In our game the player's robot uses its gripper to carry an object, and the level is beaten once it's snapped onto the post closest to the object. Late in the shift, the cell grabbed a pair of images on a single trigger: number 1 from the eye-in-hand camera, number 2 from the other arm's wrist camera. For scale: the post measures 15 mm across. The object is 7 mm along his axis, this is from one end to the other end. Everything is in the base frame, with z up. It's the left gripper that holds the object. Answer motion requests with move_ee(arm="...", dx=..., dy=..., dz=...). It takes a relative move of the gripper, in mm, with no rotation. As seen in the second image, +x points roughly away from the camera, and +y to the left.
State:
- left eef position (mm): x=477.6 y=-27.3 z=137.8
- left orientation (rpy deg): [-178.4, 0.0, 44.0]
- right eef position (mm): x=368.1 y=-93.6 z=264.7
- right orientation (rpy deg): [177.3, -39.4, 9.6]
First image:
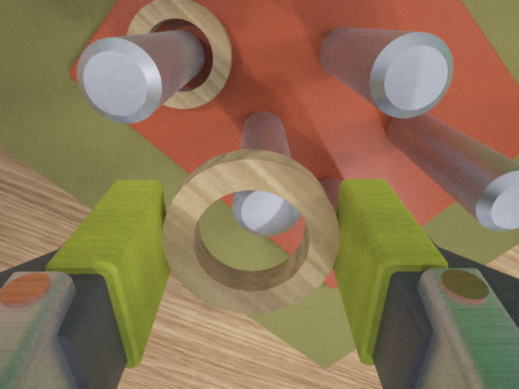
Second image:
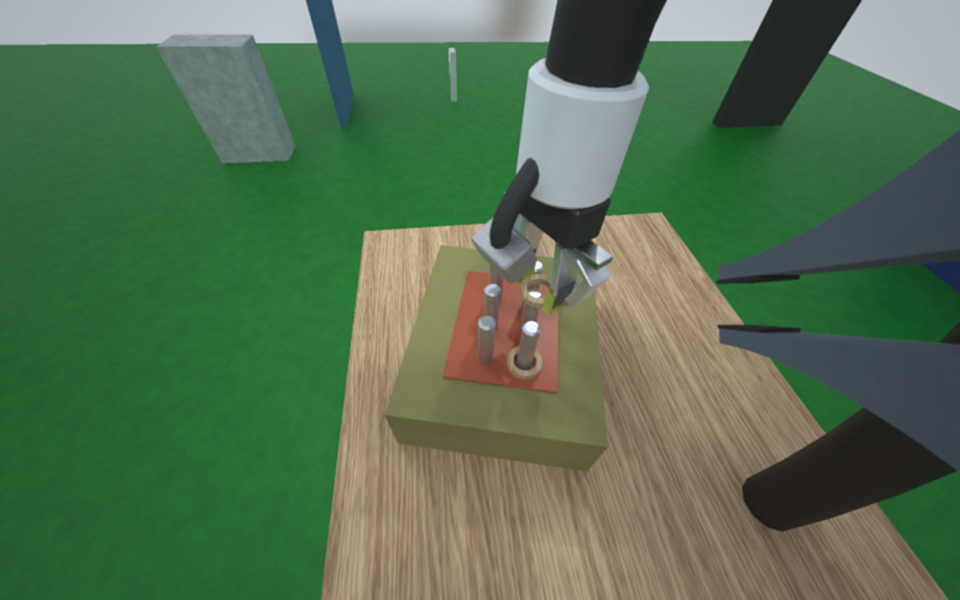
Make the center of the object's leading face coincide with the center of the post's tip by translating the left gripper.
move_ee(arm="left", dx=0.9, dy=3.7, dz=-2.3)
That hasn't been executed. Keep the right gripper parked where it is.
move_ee(arm="right", dx=0.0, dy=0.0, dz=0.0)
